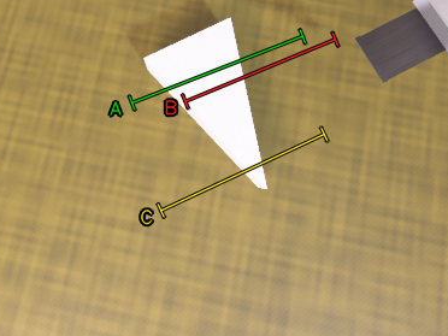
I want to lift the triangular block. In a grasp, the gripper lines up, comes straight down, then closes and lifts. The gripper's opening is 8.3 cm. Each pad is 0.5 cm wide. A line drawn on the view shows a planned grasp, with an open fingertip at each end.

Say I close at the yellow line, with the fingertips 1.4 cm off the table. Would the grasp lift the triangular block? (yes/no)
yes
